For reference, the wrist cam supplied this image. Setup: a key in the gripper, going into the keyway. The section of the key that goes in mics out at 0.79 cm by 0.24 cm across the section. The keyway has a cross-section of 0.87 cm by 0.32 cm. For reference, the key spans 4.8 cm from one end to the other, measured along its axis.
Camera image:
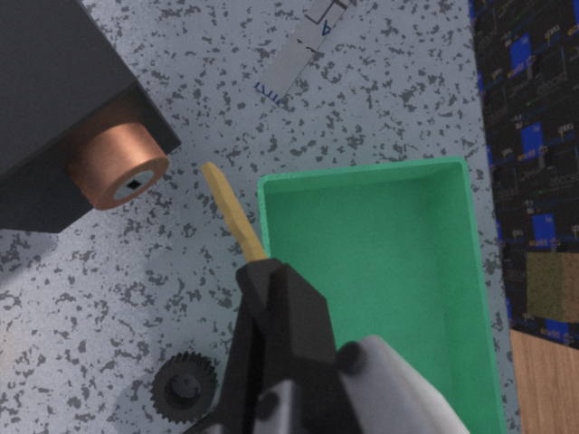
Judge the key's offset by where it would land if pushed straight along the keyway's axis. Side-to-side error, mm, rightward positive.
19 mm

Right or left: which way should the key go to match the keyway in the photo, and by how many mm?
Left, 19 mm

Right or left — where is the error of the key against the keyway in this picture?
Right

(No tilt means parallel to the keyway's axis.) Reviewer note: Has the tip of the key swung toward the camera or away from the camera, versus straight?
The tip has swung 11° away from the camera.

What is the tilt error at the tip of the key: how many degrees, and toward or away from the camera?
11° away from the camera

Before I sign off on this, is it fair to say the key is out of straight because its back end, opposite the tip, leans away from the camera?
No

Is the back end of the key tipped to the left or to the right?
left

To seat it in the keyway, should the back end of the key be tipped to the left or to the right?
right

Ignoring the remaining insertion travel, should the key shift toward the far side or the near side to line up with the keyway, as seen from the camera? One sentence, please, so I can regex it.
It should shift toward the far side.

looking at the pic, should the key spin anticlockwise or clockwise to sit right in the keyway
clockwise

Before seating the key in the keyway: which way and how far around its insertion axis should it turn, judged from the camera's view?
clockwise 25°
